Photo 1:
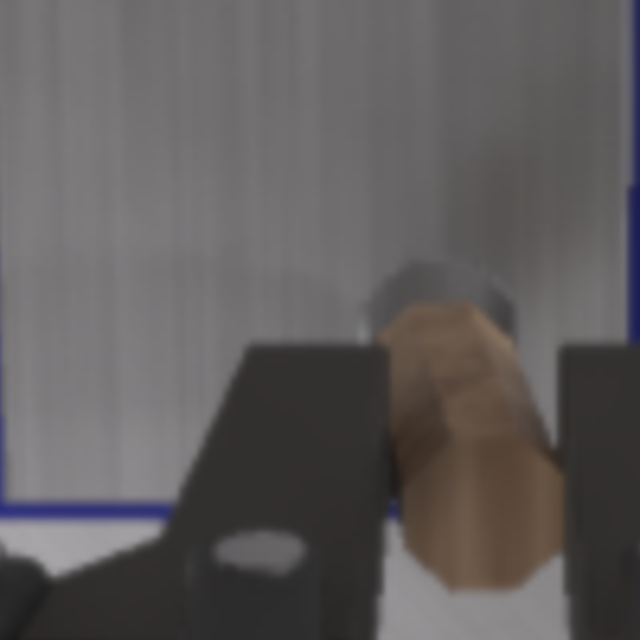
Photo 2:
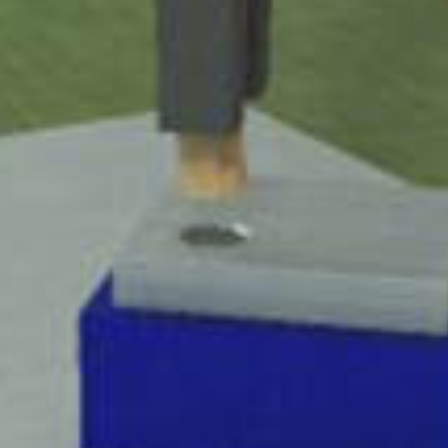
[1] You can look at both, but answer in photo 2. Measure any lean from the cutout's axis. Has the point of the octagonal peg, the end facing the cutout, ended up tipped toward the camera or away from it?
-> Away from it

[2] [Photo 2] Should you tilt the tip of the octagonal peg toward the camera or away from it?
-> toward

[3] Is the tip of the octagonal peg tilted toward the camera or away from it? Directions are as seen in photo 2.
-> away
